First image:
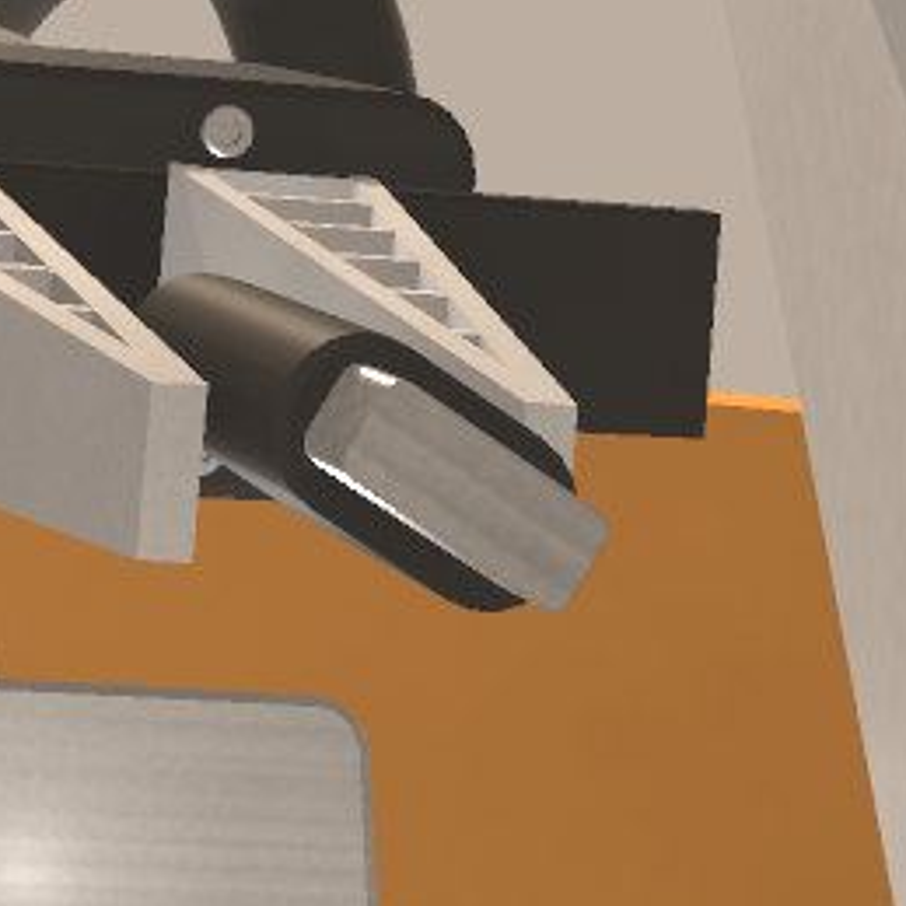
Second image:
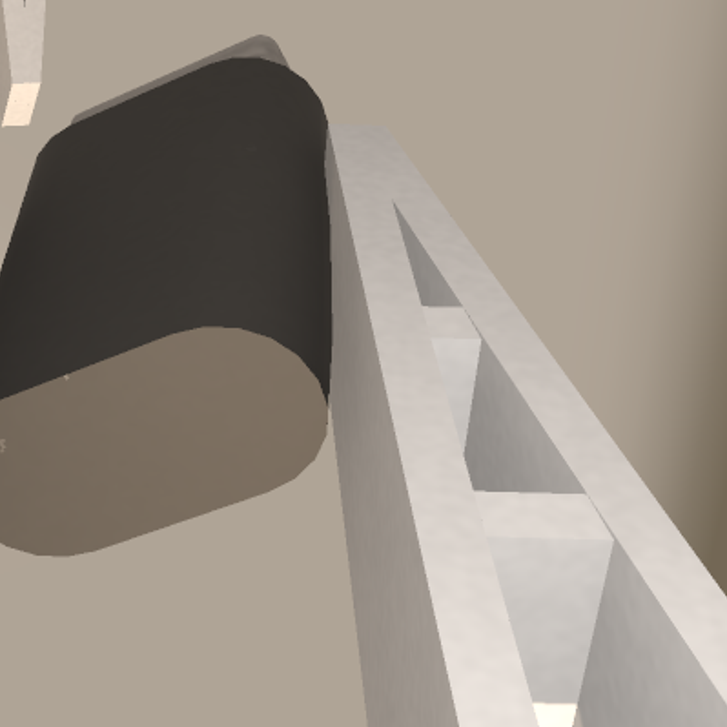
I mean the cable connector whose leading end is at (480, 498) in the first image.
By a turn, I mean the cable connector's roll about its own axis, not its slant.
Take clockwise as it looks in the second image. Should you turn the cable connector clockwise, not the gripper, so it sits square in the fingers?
yes
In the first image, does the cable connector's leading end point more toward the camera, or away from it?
toward
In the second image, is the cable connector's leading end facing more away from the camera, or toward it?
away
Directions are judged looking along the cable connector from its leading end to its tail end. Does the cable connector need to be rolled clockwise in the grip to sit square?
no
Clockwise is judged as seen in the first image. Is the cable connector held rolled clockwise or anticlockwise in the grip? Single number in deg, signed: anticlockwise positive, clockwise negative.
-29
